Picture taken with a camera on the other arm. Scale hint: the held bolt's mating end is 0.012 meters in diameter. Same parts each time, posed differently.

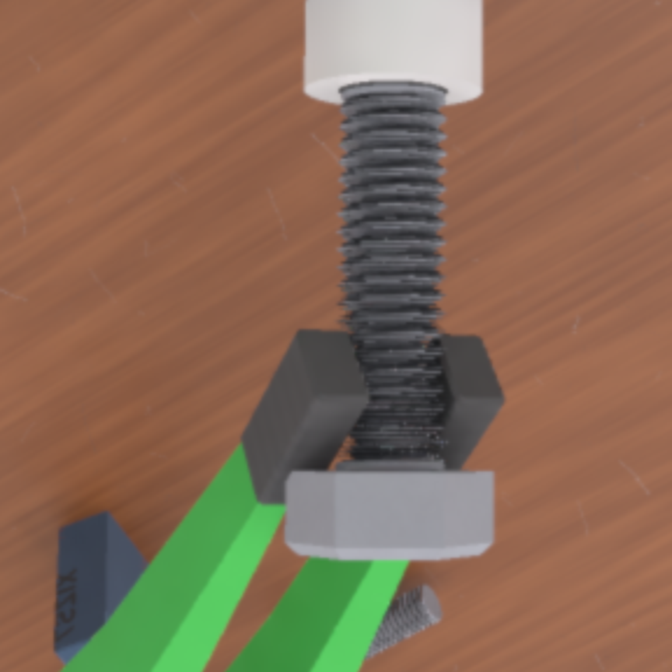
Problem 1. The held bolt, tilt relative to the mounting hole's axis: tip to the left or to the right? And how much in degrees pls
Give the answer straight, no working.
0.0°

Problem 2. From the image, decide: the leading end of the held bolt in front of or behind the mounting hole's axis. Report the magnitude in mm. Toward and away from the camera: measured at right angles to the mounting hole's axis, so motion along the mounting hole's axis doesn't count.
0.0 mm
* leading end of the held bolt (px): (393, 92)

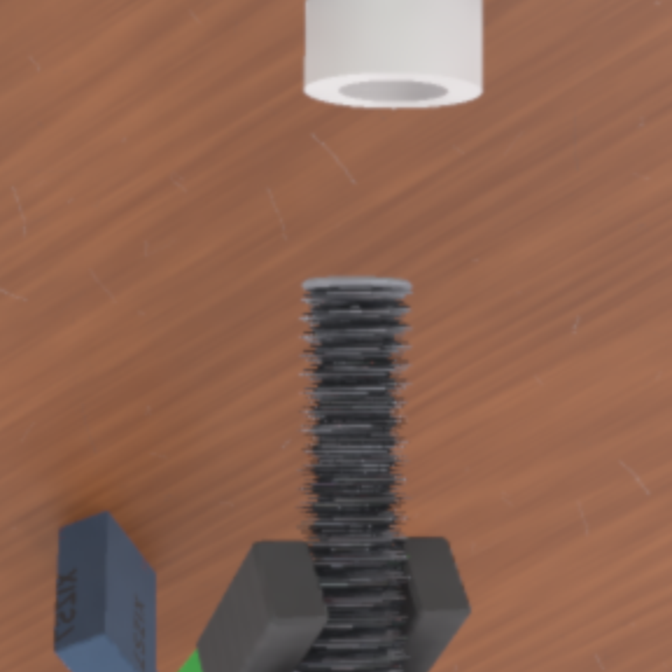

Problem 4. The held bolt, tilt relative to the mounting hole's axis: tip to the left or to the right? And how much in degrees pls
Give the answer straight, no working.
0.2° right

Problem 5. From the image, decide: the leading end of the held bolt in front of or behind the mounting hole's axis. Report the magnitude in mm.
3.2 mm in front
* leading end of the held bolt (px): (357, 281)

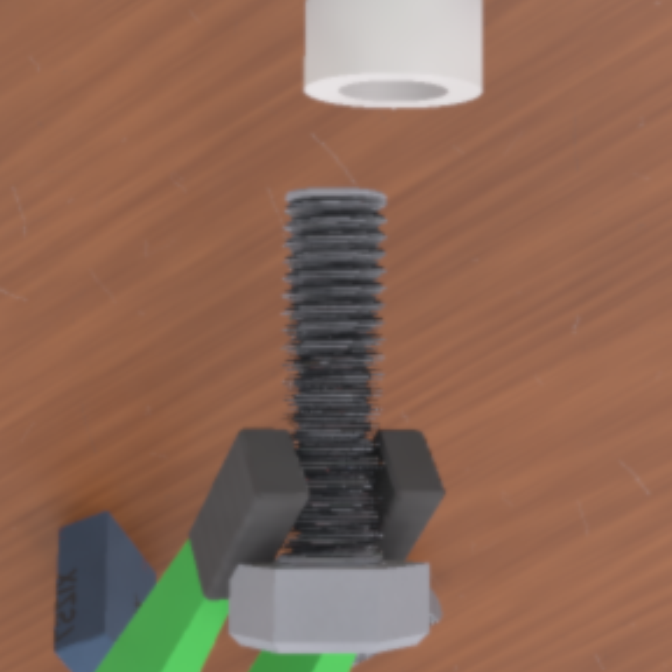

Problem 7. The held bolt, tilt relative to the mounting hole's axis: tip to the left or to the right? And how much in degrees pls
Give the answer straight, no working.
0.0°

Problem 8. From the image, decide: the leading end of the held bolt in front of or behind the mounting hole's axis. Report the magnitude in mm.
10.0 mm behind
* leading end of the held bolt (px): (336, 194)

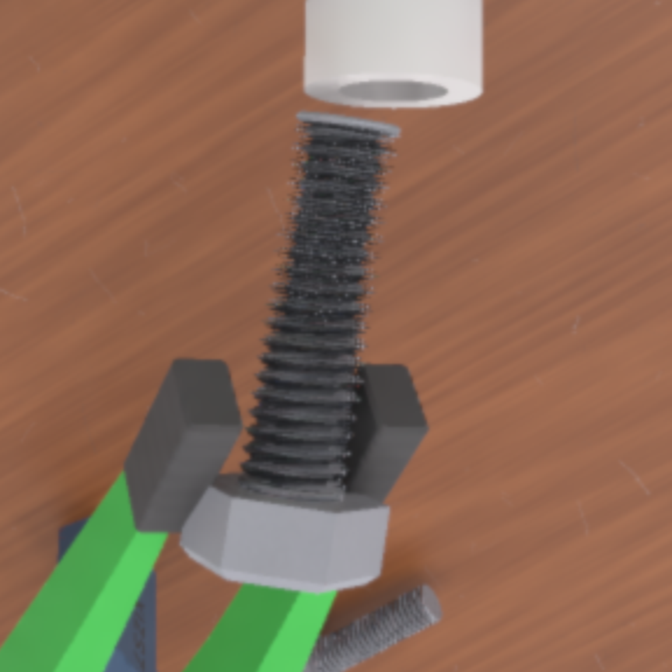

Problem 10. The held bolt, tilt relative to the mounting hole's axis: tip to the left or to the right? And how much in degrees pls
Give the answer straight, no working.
8.2° right

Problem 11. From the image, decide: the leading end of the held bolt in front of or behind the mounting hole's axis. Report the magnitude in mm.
0.5 mm behind
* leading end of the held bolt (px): (349, 119)

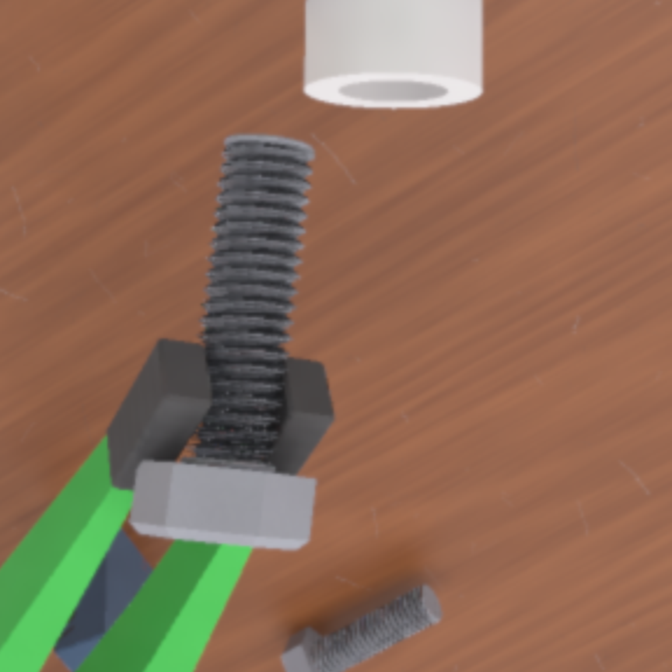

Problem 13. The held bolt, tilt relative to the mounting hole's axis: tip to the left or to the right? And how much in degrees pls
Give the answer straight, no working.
5.8° right

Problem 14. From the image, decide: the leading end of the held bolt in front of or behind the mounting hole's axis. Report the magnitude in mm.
31.6 mm behind
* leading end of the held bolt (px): (269, 143)

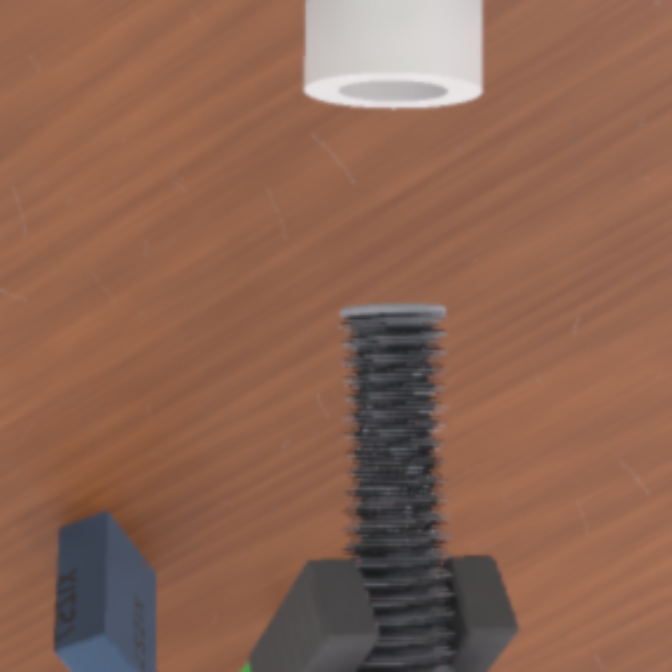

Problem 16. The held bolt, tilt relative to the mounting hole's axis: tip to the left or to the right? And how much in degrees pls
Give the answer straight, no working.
1.5° left

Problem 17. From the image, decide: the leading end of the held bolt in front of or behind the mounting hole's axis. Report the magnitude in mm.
2.5 mm behind
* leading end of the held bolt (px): (392, 307)

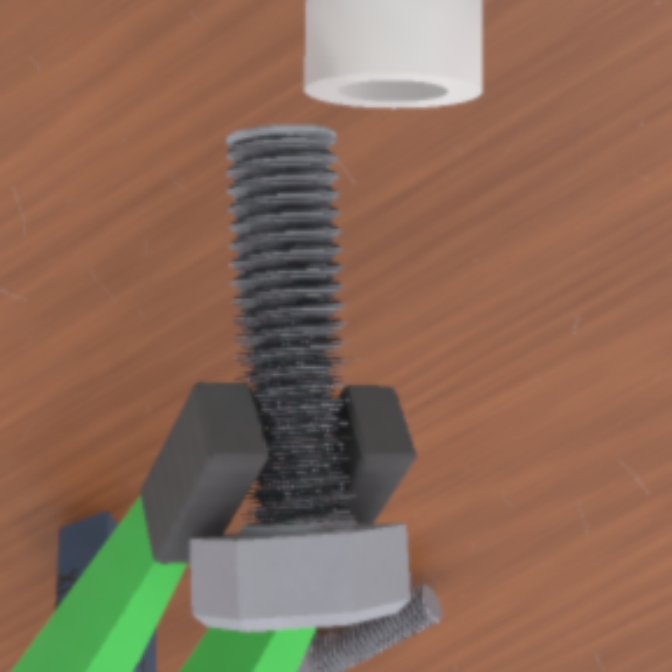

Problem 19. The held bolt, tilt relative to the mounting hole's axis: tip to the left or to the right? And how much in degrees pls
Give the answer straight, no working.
3.9° left

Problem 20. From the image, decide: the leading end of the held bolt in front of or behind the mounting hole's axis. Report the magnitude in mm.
6.4 mm in front
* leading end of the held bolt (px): (280, 133)

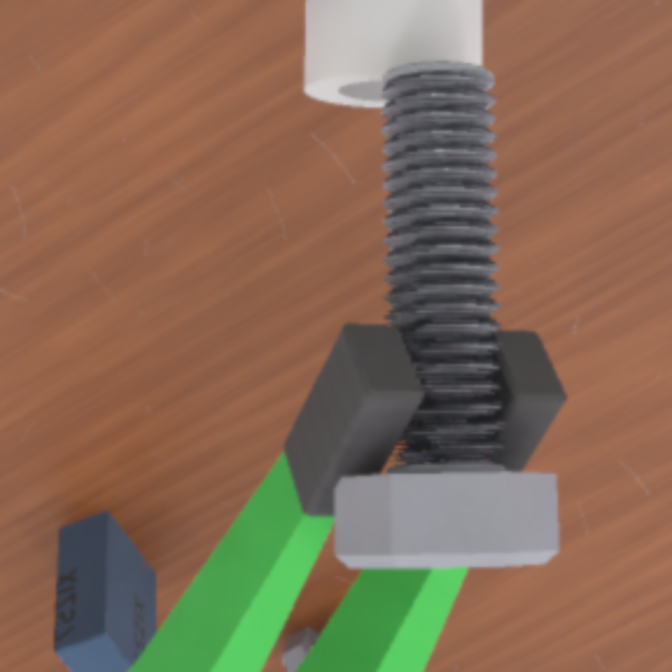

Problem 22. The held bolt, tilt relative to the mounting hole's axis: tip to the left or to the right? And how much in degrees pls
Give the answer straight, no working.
1.2° left

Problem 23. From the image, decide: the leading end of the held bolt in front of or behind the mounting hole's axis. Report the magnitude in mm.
11.1 mm in front
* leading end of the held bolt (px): (437, 74)
